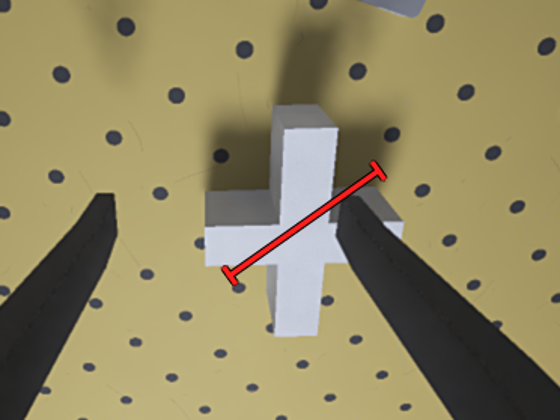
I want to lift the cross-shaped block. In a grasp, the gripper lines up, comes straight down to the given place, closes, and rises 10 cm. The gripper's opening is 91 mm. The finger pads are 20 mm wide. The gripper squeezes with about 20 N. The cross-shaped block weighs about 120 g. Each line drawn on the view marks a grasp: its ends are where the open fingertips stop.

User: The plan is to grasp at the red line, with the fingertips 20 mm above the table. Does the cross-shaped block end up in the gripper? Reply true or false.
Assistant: true
